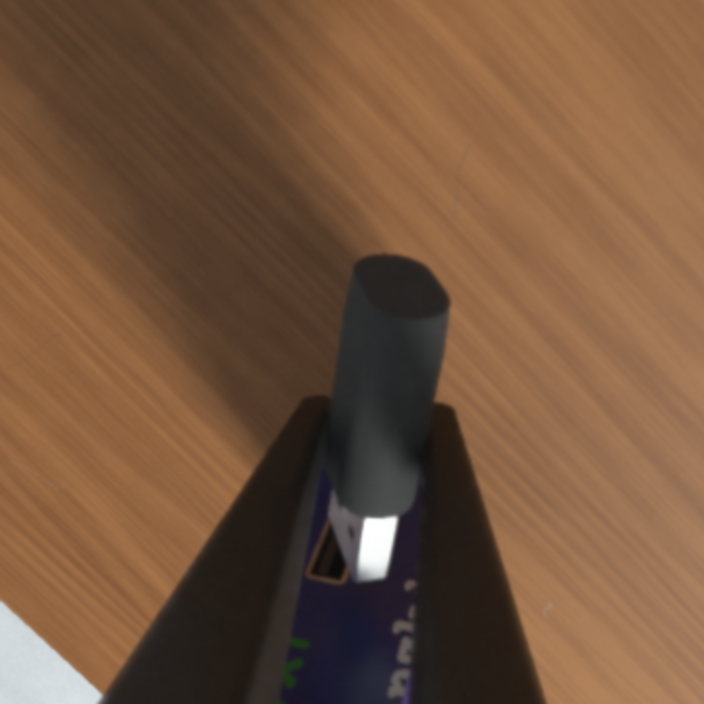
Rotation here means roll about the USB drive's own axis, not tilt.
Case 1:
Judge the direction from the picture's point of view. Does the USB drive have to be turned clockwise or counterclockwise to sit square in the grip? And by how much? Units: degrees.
24° clockwise
